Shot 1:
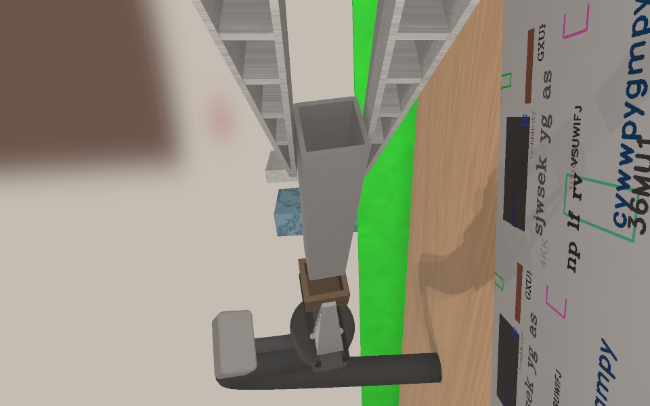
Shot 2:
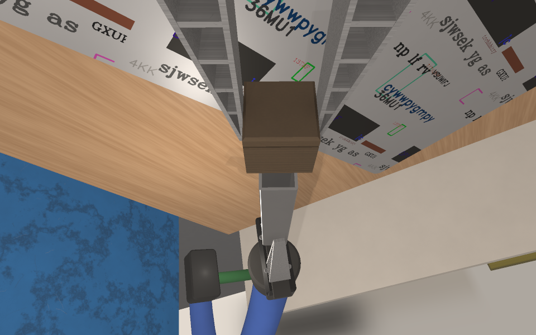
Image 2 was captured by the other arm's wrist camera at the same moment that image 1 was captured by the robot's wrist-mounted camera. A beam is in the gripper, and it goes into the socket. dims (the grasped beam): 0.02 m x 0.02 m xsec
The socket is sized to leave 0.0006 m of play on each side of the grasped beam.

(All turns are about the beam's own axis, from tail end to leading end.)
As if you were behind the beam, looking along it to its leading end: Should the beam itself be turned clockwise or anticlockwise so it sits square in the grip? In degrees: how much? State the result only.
clockwise, 9°
